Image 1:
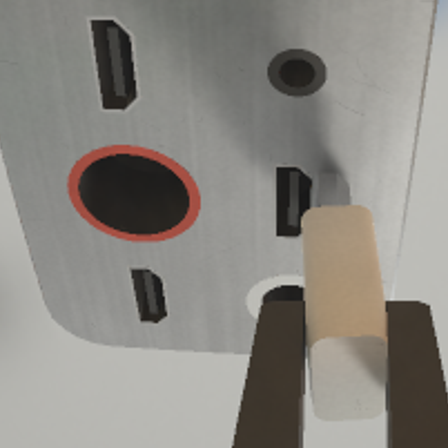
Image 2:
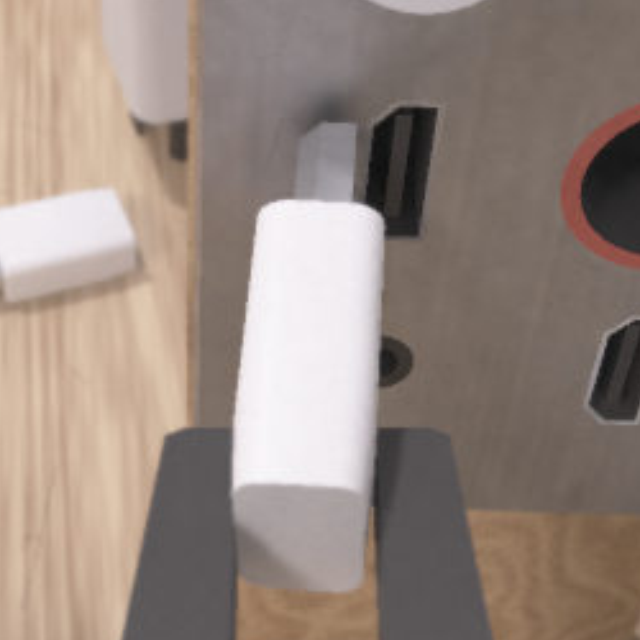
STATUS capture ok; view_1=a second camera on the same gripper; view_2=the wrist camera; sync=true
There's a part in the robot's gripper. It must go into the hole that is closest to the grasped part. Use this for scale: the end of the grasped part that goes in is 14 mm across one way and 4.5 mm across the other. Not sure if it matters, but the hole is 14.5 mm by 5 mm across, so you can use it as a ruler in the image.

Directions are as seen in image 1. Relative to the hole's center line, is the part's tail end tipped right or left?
right
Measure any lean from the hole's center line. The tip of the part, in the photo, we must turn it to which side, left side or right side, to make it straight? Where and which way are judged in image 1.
right
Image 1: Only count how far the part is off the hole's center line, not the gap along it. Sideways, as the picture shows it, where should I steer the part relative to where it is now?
Further left
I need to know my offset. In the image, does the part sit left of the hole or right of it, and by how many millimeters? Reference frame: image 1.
Right of it, 5.9 mm
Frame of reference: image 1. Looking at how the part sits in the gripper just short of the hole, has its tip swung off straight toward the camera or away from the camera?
Its tip has swung 7° away from the camera.
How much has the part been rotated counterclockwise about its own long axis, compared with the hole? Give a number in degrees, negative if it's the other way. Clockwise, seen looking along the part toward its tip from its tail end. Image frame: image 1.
3
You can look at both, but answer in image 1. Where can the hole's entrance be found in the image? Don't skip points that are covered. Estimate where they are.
[293, 203]
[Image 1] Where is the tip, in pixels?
[333, 210]
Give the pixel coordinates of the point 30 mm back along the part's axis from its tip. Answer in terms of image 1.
[347, 365]
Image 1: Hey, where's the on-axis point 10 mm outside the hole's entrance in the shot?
[290, 254]
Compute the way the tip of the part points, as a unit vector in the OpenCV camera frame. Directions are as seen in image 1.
[-0.07, -0.57, 0.82]
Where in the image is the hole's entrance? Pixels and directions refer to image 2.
[398, 173]
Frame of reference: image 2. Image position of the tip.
[327, 178]
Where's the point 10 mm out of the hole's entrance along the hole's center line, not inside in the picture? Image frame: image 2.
[404, 259]
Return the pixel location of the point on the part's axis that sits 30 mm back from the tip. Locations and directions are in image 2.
[302, 507]
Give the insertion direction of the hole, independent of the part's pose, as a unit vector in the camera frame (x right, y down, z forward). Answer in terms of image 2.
[0.00, -0.67, 0.74]
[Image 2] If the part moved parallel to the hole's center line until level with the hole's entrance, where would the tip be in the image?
[327, 170]
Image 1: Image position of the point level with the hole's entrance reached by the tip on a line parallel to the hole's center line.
[333, 205]
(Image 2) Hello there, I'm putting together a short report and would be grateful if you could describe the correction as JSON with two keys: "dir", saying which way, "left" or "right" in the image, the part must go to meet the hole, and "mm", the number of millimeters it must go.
{"dir": "right", "mm": 5.8}
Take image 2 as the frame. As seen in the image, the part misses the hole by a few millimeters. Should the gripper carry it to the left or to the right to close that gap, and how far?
To the right, 5.8 mm
